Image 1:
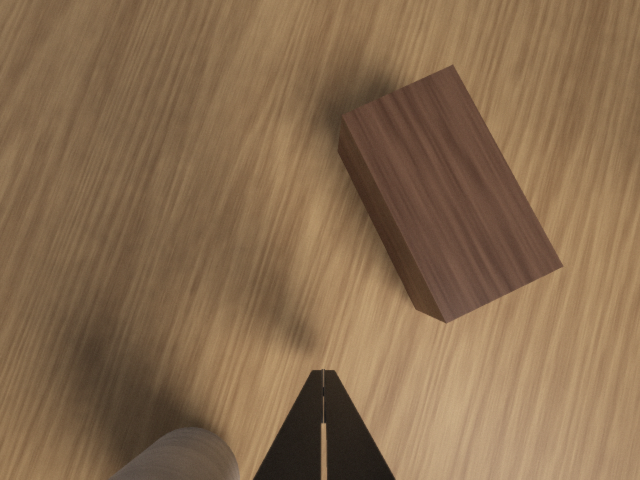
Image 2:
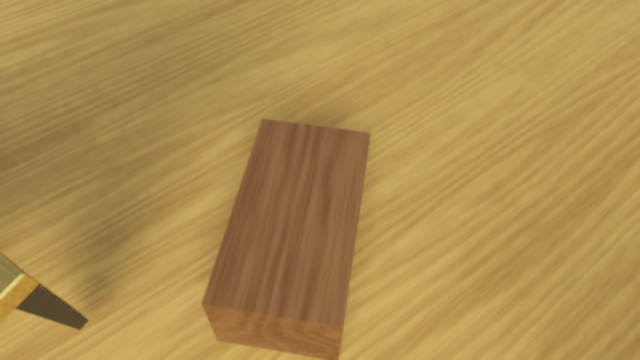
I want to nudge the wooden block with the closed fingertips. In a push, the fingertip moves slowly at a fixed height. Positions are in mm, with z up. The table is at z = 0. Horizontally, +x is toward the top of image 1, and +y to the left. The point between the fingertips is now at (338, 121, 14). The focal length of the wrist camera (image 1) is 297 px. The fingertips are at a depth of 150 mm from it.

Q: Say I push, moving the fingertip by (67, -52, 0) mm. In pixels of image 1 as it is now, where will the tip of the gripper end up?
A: (423, 242)

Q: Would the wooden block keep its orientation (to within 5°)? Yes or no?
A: No
